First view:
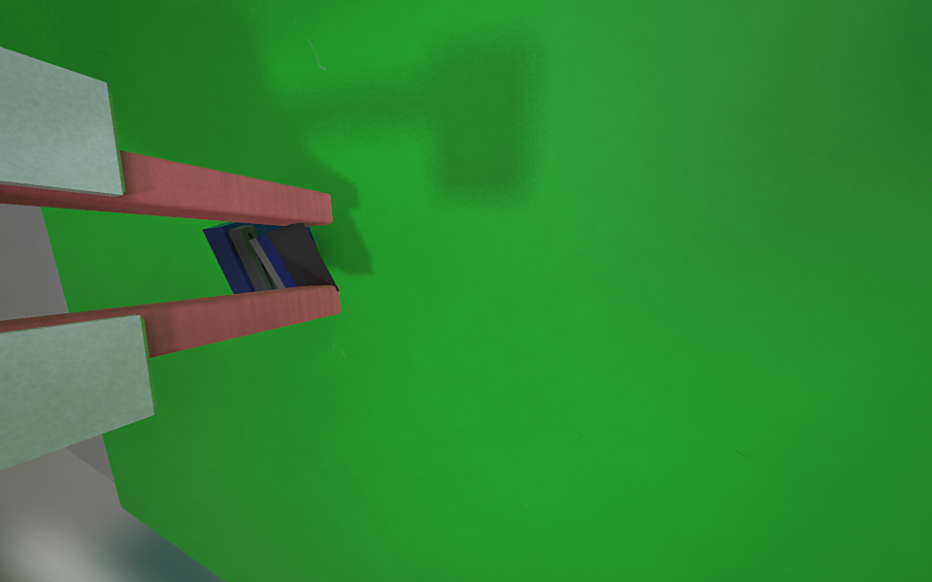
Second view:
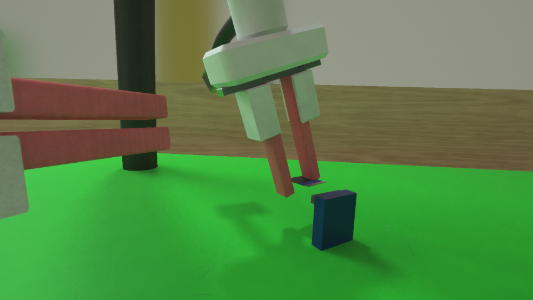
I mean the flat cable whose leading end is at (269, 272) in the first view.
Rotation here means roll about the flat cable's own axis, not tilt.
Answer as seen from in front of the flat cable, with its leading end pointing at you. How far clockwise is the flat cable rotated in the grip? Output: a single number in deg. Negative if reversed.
21
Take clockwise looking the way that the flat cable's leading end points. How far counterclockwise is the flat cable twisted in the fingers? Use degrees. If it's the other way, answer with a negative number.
21
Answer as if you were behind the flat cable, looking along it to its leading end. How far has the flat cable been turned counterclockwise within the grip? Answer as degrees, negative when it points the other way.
21
